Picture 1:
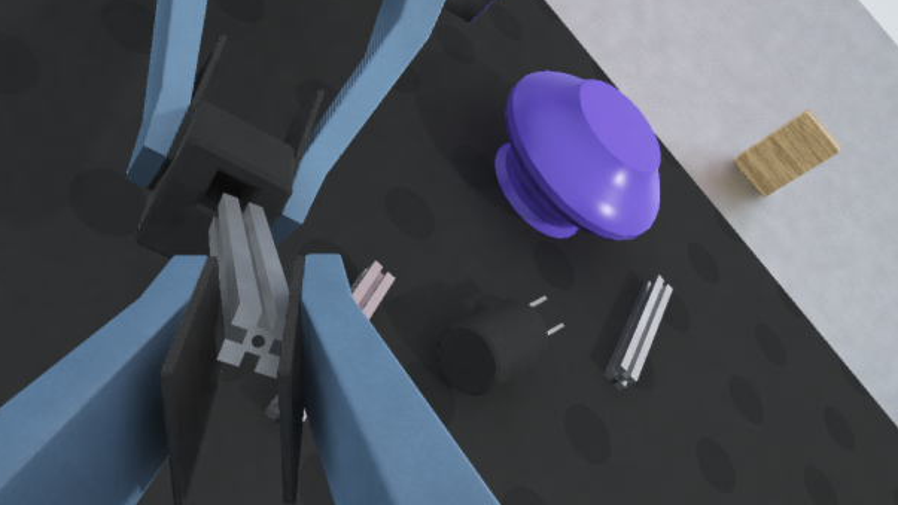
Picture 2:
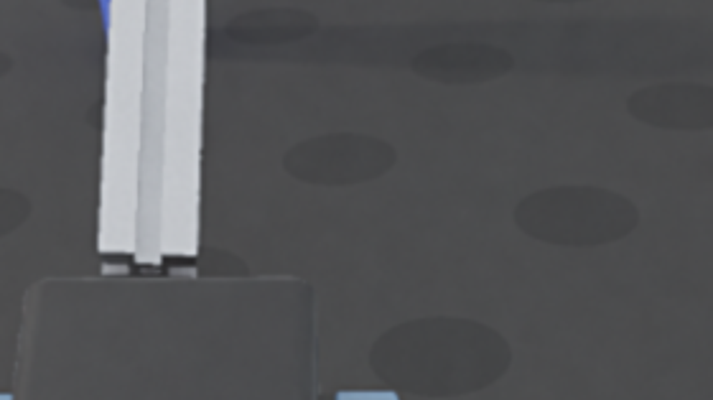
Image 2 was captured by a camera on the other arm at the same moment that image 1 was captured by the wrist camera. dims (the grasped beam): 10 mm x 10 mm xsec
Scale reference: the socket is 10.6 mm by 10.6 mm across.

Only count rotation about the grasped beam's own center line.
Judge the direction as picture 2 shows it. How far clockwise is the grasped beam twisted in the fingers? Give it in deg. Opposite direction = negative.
-24

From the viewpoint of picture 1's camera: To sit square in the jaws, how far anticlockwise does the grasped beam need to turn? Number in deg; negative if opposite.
24

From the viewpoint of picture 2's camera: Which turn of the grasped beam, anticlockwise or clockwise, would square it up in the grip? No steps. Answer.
Clockwise

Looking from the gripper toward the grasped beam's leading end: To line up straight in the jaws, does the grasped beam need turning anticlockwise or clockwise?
Anticlockwise
